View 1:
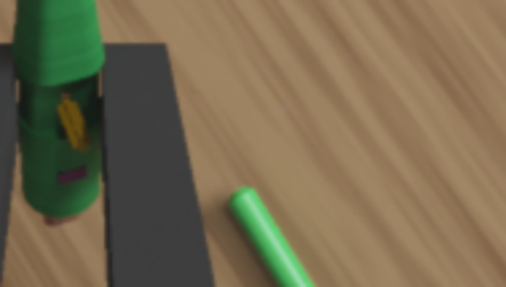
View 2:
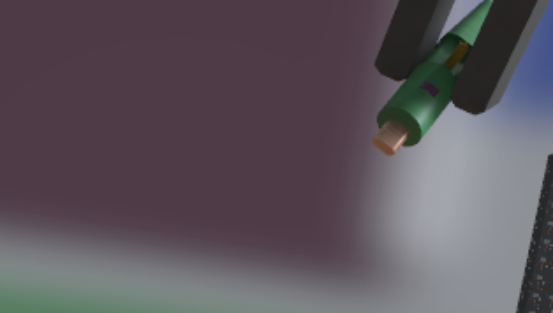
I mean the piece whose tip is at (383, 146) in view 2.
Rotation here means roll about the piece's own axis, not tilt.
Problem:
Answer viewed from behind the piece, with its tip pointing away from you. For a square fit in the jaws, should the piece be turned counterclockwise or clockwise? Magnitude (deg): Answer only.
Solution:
18° clockwise
